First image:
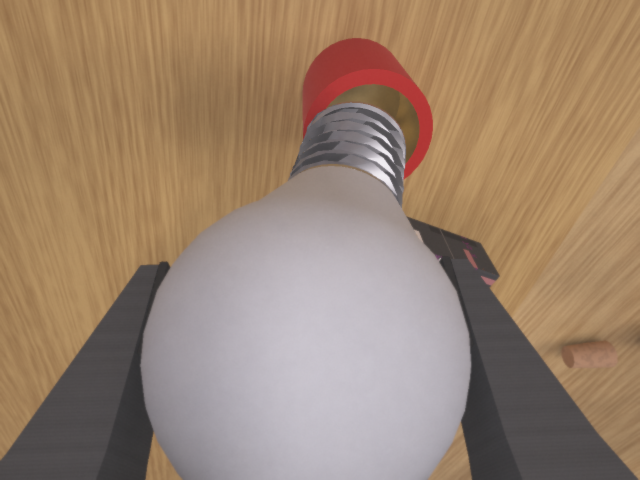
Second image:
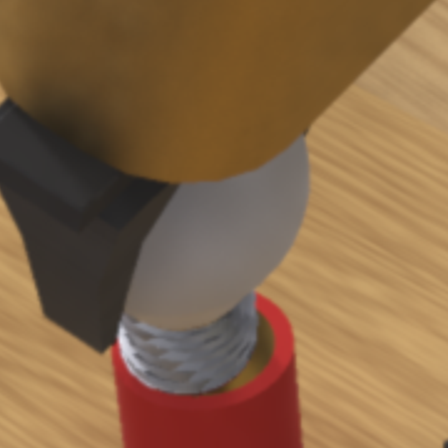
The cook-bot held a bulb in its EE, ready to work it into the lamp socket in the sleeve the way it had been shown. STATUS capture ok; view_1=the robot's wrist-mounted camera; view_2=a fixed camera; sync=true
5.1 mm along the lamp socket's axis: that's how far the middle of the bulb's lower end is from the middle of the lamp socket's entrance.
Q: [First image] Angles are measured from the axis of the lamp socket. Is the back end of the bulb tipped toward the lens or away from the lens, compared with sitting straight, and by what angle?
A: Away from the lens, 5.4°
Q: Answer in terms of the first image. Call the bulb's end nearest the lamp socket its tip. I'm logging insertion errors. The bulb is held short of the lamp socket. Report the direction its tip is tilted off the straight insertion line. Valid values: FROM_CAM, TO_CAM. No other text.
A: TO_CAM
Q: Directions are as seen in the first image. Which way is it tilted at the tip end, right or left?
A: right
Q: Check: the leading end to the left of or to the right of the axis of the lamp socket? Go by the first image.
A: left
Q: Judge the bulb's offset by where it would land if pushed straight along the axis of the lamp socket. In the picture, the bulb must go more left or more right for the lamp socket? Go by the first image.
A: More right
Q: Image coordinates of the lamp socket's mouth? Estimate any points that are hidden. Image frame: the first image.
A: (367, 137)
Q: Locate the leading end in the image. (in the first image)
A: (355, 146)
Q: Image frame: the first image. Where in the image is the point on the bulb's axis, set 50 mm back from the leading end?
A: (315, 314)
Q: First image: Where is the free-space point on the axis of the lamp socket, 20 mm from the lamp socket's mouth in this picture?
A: (379, 173)
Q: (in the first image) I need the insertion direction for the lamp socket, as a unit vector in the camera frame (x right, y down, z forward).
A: [-0.04, -0.61, 0.79]
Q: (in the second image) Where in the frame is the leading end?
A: (189, 337)
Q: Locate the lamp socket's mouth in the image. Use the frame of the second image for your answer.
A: (202, 345)
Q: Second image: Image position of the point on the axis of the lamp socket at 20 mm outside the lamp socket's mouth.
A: (194, 265)
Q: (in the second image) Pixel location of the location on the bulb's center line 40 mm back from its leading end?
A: (174, 224)
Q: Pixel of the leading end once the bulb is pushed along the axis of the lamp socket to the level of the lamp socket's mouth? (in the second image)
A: (191, 357)
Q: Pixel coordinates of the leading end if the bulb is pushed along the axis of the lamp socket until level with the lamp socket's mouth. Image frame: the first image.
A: (353, 137)
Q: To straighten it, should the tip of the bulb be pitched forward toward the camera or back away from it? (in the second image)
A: The tip should be pitched forward toward the camera.
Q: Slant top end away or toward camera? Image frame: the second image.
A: away
